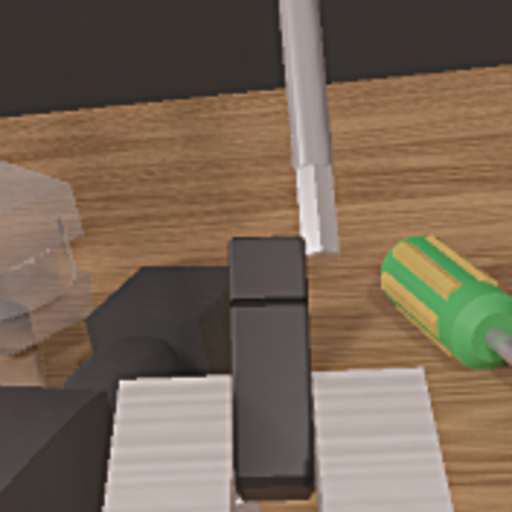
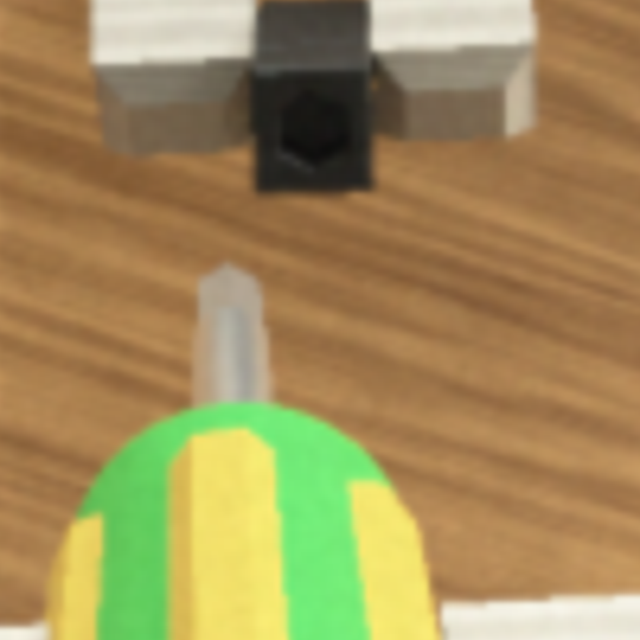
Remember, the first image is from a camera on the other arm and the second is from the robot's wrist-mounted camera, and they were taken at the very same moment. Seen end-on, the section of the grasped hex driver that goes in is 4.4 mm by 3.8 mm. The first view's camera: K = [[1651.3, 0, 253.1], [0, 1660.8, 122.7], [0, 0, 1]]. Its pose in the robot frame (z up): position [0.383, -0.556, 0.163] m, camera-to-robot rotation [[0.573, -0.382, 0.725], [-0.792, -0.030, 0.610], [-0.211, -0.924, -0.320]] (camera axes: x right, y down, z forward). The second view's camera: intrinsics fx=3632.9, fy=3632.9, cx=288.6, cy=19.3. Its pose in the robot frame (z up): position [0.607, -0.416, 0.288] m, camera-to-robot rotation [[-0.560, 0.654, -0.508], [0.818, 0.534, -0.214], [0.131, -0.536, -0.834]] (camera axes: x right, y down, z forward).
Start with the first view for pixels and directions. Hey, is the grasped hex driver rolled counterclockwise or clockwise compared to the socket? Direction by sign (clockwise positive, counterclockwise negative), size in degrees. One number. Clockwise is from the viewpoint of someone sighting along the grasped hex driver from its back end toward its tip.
+3
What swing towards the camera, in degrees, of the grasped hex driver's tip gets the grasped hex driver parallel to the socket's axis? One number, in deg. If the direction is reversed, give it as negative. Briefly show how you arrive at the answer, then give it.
Tip at [322, 259]
20 mm back along its center line: [306, 87]
If it were straight, that would be at [314, 85]
The difference has a component of 1.2 px away from the camera
At about 3.86 px/mm, that's 1.2 / 3.86 = 0.3 mm
Its back end leans asin(0.3 / 20) = 1° that way, so its tip points towards the camera
=> -1
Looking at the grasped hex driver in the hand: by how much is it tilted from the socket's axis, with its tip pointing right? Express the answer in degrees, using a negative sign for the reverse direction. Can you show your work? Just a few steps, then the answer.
Tip at [322, 259]
20 mm back along its center line: [306, 87]
If it were straight, that would be at [314, 85]
The difference has a component of 8.1 px left
At about 9.12 px/mm, that's 8.1 / 9.12 = 0.9 mm
Its back end leans asin(0.9 / 20) = 3° that way, so its tip points right
=> +3
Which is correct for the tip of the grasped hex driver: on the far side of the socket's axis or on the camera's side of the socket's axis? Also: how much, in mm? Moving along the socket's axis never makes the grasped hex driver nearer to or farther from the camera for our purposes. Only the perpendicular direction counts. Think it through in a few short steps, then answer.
The first view: tip at [322, 259], socket at [268, 249]
The second view: tip at [228, 297], socket at [312, 130]
Let g be the gap along the axis, d the offset away from the first view's camera, and s the offset to the right in the first view
s ≈ 5.5 mm
In the first view it looks -1.2 mm out along the axis: 0.94 g - 0.33 d + 0.01 s = -1.2
In the second view it looks 10.4 mm out along the axis: 0.21 g + 0.97 d + 0.08 s = 10.4
Solving: g = 2.1 mm, d = 9.8 mm
=> 9.8 mm to the far side
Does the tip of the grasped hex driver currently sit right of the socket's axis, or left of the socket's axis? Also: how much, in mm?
5.5 mm right
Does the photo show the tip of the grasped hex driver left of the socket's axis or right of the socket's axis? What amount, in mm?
5.5 mm right
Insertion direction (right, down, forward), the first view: [0.03, 0.92, -0.40]
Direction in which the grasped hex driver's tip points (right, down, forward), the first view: [0.07, 0.91, -0.42]
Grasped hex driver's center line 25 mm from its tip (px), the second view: [233, 420]
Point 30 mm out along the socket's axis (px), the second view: [306, 248]
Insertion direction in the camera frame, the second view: [0.02, -0.18, 0.98]
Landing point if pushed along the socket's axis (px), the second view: [229, 288]
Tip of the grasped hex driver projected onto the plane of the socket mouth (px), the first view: [323, 278]
